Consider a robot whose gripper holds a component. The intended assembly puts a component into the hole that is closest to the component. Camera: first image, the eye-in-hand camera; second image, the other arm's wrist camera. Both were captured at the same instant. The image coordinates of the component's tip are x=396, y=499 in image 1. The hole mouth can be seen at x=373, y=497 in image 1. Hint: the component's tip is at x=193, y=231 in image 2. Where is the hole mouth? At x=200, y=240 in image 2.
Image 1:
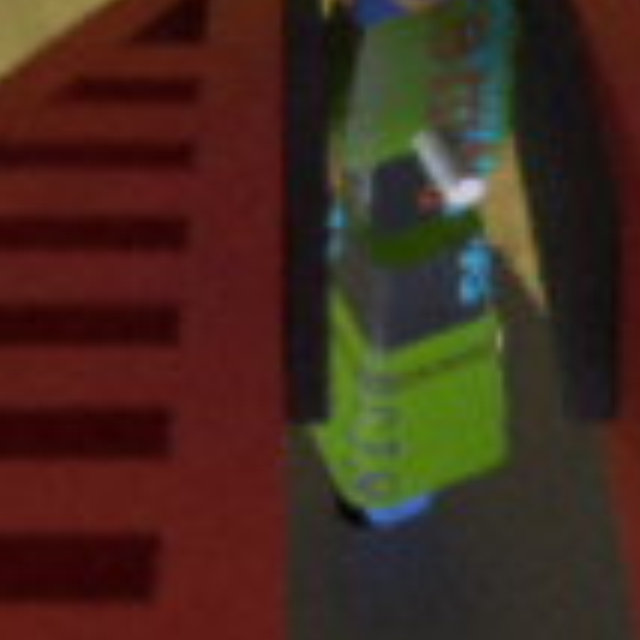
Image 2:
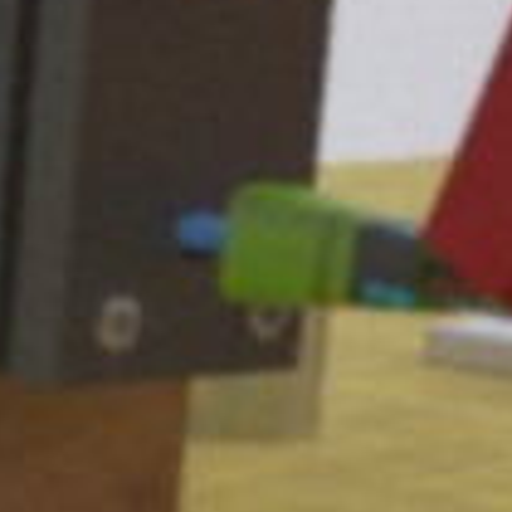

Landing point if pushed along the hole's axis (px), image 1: x=396, y=501
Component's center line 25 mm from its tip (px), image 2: x=435, y=273
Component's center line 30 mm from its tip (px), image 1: x=413, y=154
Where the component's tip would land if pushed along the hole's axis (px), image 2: x=192, y=231
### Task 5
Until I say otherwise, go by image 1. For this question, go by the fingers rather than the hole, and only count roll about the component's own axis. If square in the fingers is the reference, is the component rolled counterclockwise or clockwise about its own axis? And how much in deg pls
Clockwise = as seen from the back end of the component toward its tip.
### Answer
Counterclockwise, 23 deg
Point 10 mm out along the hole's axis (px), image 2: x=292, y=256
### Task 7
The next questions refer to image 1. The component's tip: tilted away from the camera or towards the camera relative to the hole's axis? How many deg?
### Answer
0 deg
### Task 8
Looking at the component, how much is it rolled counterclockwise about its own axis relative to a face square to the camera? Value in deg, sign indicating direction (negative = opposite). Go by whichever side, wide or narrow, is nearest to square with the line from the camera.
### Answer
28
